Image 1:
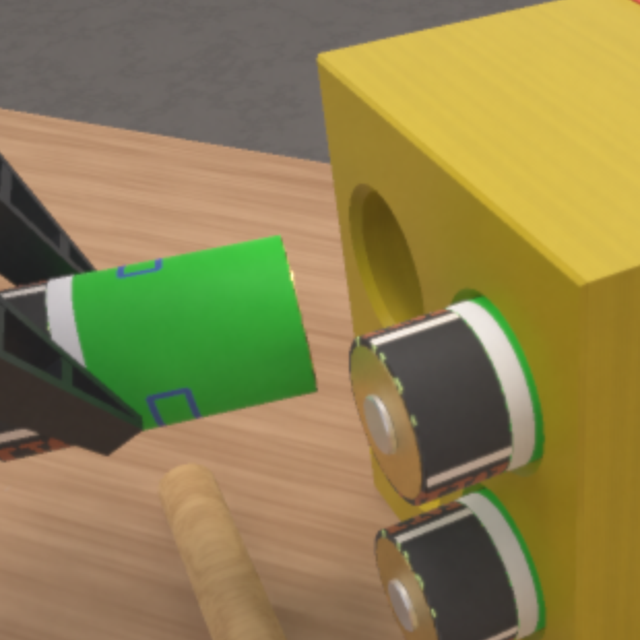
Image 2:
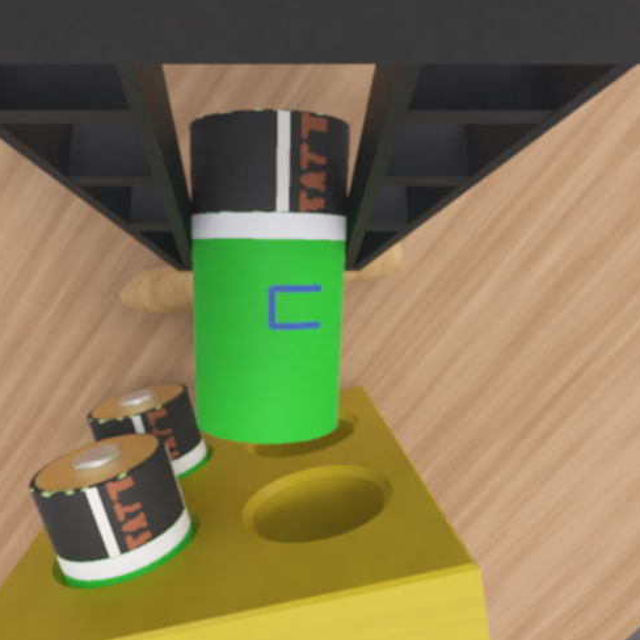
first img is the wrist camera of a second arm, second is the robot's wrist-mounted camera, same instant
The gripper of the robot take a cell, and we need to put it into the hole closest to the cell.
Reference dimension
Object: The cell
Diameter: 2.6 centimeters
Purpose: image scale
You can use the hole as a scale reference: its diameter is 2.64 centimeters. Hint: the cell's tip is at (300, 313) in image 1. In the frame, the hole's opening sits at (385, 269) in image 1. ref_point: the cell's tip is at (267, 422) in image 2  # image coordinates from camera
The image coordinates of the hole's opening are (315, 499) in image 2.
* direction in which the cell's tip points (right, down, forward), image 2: [-0.01, 0.96, 0.28]
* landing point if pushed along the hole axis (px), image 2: (288, 506)

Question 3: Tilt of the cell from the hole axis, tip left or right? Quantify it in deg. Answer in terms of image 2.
14.1° left

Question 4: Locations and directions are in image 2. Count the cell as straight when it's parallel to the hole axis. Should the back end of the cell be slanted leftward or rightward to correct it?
It should be slanted leftward.

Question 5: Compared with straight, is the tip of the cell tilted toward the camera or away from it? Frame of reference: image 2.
The tip is tilted 2.3° toward the camera.

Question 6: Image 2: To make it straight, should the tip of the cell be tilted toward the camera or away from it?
The tip should be tilted 2.3° away from the camera.
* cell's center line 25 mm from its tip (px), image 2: (268, 284)
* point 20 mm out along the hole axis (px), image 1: (275, 303)
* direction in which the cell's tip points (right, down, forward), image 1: [0.96, -0.23, 0.18]
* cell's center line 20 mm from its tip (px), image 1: (176, 340)
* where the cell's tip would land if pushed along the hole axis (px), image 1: (399, 283)

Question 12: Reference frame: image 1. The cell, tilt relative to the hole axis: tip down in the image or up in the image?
down
